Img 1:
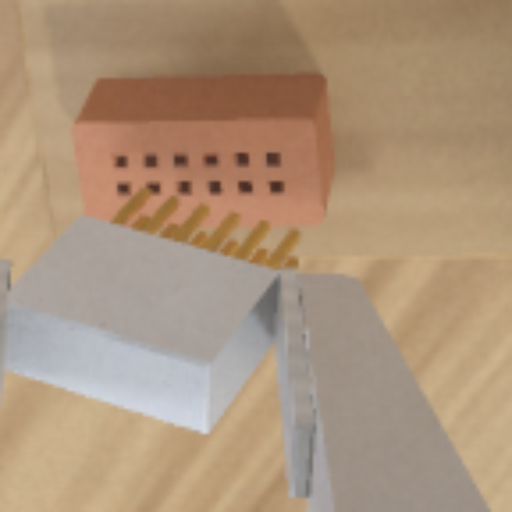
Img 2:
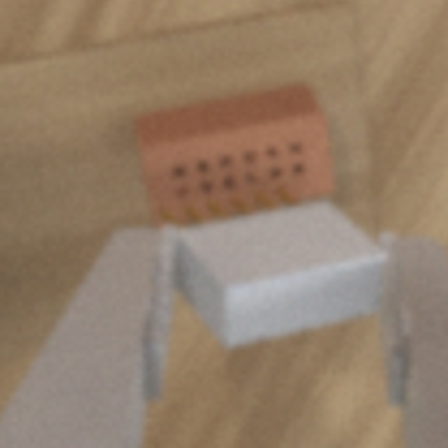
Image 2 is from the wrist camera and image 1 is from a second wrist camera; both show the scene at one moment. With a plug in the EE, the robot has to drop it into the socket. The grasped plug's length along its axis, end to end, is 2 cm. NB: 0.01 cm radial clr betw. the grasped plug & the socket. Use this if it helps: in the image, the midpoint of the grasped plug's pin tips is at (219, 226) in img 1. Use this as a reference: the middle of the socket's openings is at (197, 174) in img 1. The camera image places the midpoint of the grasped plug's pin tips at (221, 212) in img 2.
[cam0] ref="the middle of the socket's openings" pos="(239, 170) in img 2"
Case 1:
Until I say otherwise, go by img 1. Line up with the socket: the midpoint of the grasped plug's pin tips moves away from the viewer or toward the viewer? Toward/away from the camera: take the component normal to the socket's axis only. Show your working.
Img 1: leading end at (219, 226), socket at (197, 174)
Img 2: leading end at (221, 212), socket at (239, 170)
Let g be the gap along the axis, d the offset away from img 1's camera, and s the offset to the right in img 1
s ≈ 3.0 mm
In img 1 it looks 3.2 mm out along the axis: 0.51 g + 0.86 d - 0.02 s = 3.2
In img 2 it looks 3.4 mm out along the axis: 0.48 g - 0.75 d - 0.47 s = 3.4
Solving: g = 8.3 mm, d = -1.1 mm
=> Away
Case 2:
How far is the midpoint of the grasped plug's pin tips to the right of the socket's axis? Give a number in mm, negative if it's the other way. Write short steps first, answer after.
Leading end at (219, 226), socket at (197, 174)
Gap along the axis ≈ 8.2 mm
Pushed straight in, it lands at (236, 175)
Its miss has a component of 36.6 px to the right
Scale that way ≈ 12.31 px/mm
Offset = 36.6 / 12.31 = 3.0 mm
=> 3.0
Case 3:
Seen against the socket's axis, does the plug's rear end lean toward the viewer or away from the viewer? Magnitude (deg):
6 degrees away
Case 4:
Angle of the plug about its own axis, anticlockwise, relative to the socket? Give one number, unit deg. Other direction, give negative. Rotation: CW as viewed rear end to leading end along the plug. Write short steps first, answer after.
Across its leading end, its midline runs from (141, 204) to (299, 249)
Matched to the socket, that would run from (142, 216) to (299, 237)
So it's rolled about 9° clockwise
=> -9
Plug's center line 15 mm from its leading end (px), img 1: (133, 329)
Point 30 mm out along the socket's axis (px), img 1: (121, 388)
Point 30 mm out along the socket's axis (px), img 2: (292, 321)
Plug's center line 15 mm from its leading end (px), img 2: (284, 277)
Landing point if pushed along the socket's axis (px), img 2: (210, 175)
